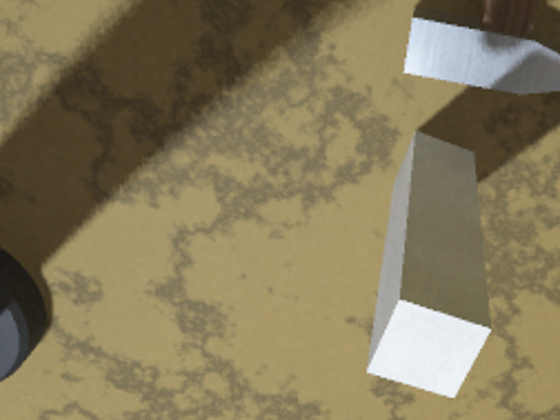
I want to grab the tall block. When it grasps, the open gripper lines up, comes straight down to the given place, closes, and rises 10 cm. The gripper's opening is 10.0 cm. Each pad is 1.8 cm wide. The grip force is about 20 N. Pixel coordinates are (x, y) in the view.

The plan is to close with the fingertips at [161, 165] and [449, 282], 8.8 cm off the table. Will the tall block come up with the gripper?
No
